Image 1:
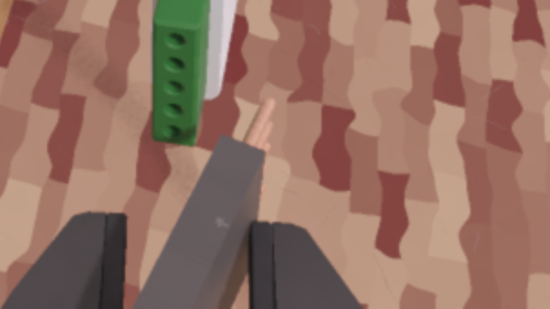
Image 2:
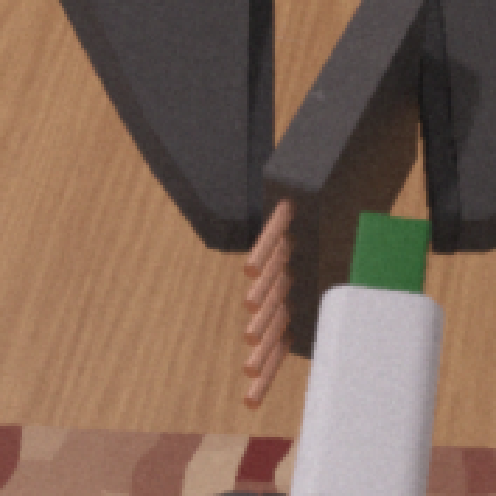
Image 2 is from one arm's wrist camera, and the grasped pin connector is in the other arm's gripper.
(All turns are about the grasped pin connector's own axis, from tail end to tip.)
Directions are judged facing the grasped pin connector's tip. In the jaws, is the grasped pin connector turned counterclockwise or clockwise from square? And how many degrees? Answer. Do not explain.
0 degrees
